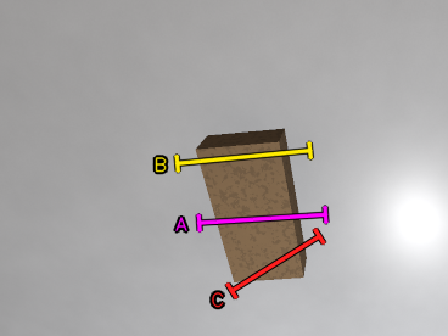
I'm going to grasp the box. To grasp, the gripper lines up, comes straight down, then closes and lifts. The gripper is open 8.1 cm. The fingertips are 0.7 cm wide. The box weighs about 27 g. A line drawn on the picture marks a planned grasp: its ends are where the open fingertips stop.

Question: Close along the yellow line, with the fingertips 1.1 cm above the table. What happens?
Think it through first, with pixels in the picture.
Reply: Open fingertips: [177, 163] and [310, 150]
Way in: clear.
The fingers overlap it by 1.2 cm from their tips.
Width at the pads: 4.7 cm
Once gripped, the pads press on it head-on.
Weight: about 27 g
Center of mass: [257, 210], 3.6 cm horizontally from the middle of where it's gripped
The pads can hold that.
Answer: It's held firmly, and lifts cleanly.
